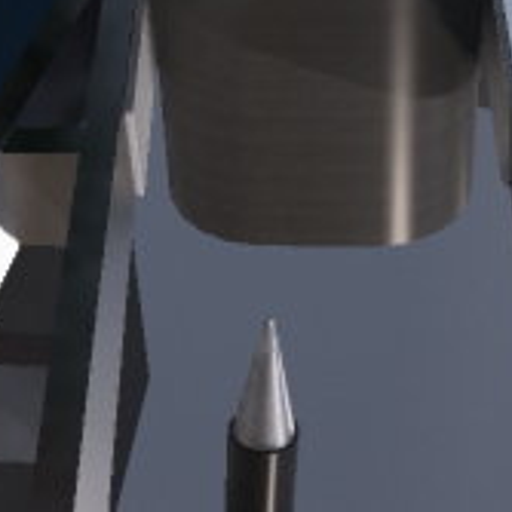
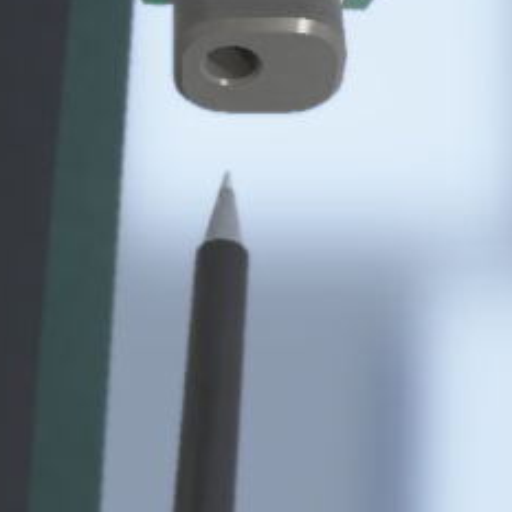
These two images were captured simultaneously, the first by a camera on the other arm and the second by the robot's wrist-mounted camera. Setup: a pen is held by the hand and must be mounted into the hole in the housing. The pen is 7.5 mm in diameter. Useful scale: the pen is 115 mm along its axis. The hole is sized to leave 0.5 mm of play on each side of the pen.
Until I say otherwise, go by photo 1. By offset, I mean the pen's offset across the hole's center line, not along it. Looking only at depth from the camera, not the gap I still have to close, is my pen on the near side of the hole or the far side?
It's on the far side.
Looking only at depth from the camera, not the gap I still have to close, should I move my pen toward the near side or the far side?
Toward the near side.
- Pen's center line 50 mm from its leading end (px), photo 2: [206, 474]
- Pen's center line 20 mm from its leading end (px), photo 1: [262, 457]
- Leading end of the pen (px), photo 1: [269, 318]
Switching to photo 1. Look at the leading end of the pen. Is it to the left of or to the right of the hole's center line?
Left
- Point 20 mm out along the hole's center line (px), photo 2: [233, 170]
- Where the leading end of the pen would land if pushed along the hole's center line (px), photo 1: [262, 175]
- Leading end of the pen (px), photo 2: [227, 172]
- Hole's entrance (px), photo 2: [231, 66]
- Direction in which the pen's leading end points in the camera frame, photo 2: [0.09, -0.83, 0.55]
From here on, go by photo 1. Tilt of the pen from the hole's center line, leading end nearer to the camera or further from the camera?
Further
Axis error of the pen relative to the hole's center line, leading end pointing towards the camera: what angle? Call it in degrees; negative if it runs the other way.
-8
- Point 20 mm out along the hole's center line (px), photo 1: [277, 328]
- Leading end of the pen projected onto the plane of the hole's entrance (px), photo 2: [225, 70]
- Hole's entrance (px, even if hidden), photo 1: [271, 183]
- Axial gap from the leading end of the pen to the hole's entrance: 19.6 mm
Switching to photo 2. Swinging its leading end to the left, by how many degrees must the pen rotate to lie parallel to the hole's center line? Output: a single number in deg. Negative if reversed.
+4
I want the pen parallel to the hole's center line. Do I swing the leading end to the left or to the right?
Left
